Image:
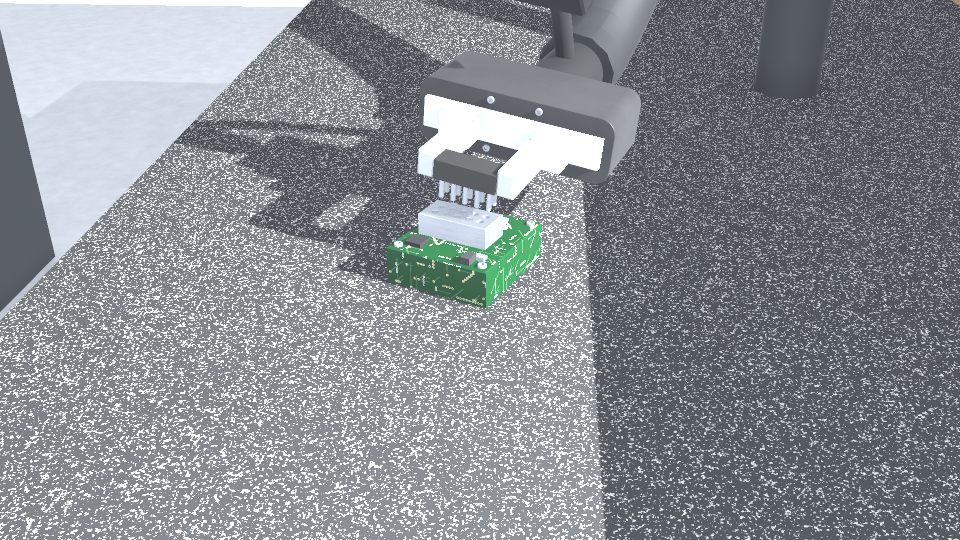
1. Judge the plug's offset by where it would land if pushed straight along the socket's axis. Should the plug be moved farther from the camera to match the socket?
Yes
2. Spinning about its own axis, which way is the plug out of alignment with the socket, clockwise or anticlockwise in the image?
It's out anticlockwise.
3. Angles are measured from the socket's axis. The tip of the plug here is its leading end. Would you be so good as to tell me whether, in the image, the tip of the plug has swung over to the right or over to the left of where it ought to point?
It has swung 5° over to the left.
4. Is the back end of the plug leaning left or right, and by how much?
Right, 5°
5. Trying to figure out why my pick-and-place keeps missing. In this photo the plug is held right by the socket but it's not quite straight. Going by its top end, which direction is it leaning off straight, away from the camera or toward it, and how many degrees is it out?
Toward the camera, 5°
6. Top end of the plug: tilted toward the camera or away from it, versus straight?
Toward
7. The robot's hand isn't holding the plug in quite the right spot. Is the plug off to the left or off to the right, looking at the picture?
It's off to the right.
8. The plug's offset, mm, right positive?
4 mm
